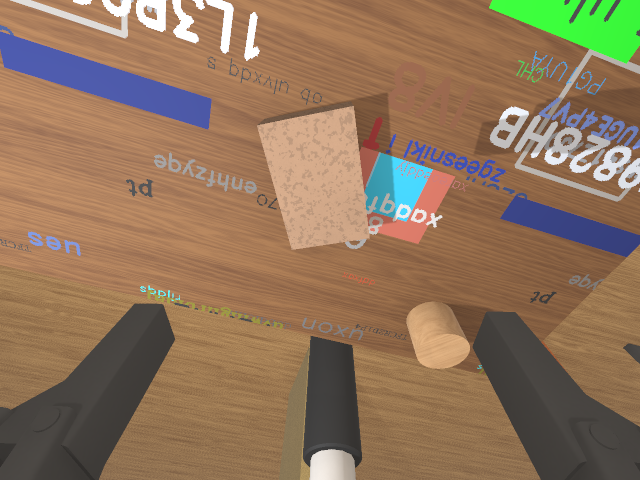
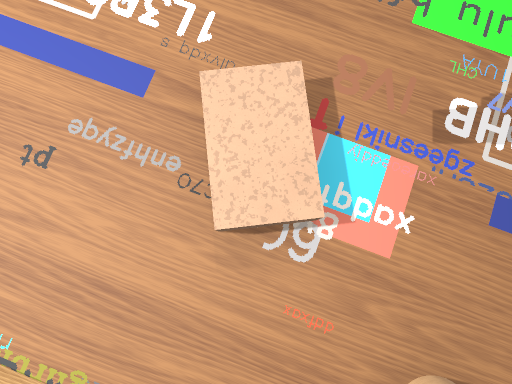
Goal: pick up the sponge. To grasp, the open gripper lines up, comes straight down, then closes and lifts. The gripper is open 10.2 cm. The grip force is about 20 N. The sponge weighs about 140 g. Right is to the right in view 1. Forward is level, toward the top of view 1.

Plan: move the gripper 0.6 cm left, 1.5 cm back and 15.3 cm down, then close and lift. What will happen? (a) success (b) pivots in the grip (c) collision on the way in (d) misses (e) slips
a
